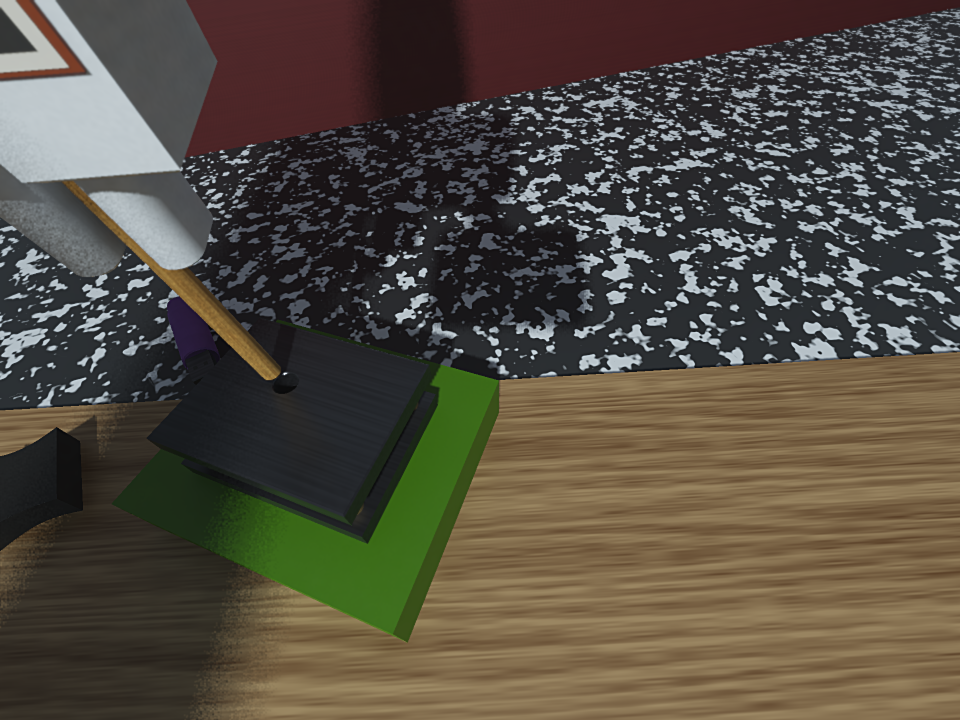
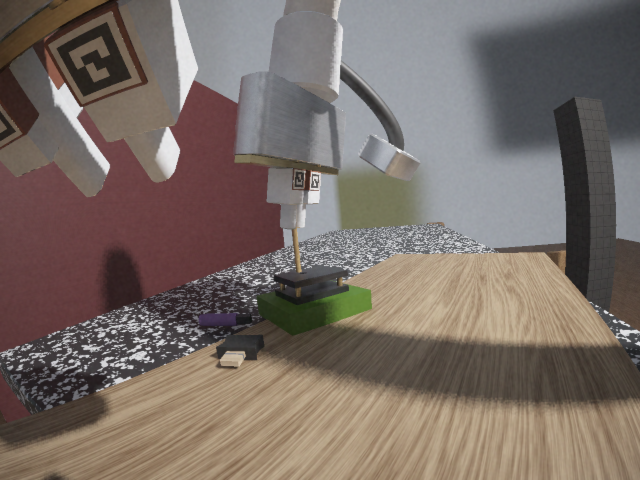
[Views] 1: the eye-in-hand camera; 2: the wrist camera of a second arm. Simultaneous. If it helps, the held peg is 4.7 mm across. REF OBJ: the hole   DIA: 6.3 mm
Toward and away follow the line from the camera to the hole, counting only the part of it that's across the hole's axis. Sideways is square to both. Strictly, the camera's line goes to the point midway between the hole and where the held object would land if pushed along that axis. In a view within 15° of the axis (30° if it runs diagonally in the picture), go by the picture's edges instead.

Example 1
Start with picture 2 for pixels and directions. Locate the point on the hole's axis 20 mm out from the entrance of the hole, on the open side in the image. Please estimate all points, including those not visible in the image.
(301, 251)
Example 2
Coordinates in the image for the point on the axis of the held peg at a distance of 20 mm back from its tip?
(296, 249)
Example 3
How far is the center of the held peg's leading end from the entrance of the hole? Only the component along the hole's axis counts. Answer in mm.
1.9 mm
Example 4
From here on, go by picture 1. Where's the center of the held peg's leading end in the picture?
(271, 372)
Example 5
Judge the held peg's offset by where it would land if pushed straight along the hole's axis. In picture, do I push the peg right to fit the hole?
Yes
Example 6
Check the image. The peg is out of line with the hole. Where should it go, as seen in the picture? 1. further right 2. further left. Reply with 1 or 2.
1
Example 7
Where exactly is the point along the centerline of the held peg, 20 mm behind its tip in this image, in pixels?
(221, 321)
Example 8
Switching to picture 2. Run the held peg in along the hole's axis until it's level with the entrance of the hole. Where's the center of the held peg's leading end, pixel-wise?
(299, 273)
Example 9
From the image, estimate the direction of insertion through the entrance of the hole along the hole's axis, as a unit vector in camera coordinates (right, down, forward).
[0.09, 0.99, 0.09]
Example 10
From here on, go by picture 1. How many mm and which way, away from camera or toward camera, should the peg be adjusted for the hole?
3.8 mm toward the camera.
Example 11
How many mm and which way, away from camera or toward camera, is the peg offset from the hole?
3.8 mm away from the camera.
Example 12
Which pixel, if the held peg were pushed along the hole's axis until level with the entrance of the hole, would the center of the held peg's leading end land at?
(275, 376)
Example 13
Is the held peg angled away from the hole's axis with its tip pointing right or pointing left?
Right
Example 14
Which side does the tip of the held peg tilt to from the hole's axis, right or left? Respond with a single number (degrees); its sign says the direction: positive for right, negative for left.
+6
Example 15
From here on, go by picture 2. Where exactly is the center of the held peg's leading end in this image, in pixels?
(298, 271)
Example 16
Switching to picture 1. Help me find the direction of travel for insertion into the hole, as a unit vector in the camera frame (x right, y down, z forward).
[0.04, 0.62, 0.78]
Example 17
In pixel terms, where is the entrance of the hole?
(285, 383)
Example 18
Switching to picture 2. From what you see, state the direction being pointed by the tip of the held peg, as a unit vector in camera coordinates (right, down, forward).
[0.09, 0.98, 0.20]
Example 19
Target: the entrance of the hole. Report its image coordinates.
(303, 273)
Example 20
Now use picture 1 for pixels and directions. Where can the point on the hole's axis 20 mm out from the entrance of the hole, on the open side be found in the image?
(248, 328)
